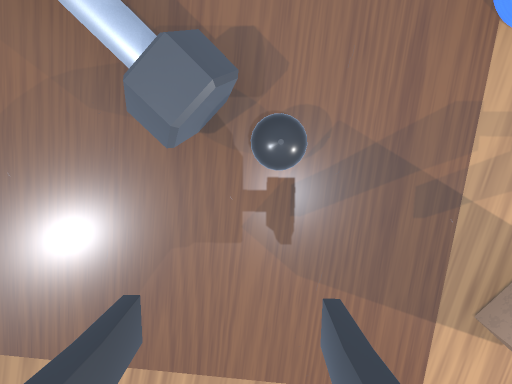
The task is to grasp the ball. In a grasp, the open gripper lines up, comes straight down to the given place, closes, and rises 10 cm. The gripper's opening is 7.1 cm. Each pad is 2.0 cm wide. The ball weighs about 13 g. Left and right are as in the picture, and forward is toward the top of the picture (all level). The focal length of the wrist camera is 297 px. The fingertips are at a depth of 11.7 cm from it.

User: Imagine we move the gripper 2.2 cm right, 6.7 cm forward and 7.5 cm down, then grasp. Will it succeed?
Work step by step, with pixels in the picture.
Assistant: Open fingertips: [218, 148] and [335, 149]
Their height above the table: 1.9 cm
Way in: clear.
The fingers overlap it by 1.5 cm from their tips.
Width at the pads: 3.3 cm
Once gripped, the pads press on it about 10° from head-on.
Weight: about 13 g
Center of mass: [278, 142], 0.4 cm horizontally from the middle of where it's gripped
The pads can hold that.
Answer: Yes.
